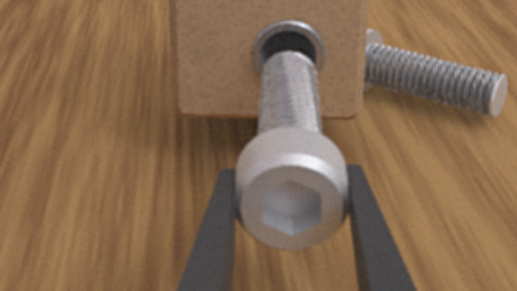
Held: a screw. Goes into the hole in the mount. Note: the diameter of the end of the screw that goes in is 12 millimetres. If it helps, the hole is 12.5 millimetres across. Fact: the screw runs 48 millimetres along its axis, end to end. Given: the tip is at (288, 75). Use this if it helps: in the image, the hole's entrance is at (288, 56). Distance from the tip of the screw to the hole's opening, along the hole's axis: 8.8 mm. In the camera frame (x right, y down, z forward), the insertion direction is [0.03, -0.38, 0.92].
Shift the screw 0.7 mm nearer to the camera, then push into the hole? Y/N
Yes. It's already straight, so go ahead.

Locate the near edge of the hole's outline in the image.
(287, 30)

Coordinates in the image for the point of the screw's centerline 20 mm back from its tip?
(289, 122)

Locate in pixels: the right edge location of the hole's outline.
(316, 55)

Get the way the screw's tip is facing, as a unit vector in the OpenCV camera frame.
[0.04, -0.41, 0.91]

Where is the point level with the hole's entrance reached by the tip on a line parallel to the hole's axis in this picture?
(288, 59)

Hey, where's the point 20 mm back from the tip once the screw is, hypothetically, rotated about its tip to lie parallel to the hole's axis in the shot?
(290, 119)
